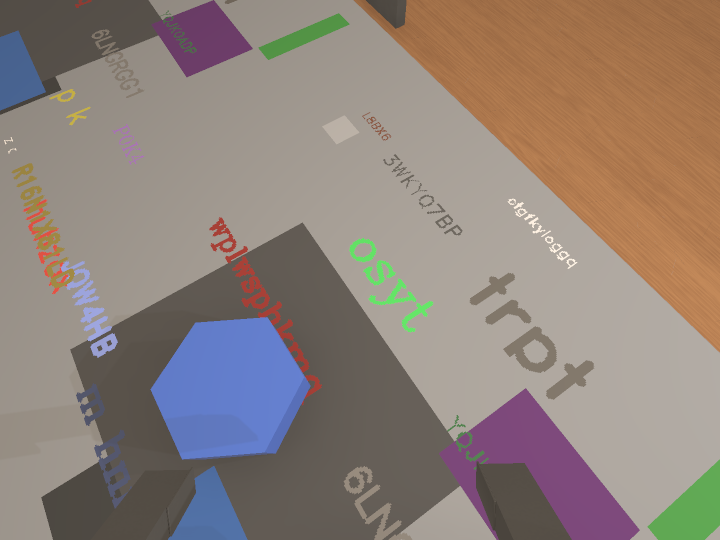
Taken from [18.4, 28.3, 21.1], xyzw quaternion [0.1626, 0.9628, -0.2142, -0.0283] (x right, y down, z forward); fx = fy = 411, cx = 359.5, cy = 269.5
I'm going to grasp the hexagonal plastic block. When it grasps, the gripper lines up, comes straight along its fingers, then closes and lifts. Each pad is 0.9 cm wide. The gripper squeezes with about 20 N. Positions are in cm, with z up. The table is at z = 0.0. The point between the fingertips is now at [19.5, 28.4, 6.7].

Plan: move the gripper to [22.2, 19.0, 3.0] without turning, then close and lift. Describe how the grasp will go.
The fingers miss it, and close on air.

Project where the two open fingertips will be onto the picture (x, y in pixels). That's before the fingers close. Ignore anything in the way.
[135, 290] and [318, 286]
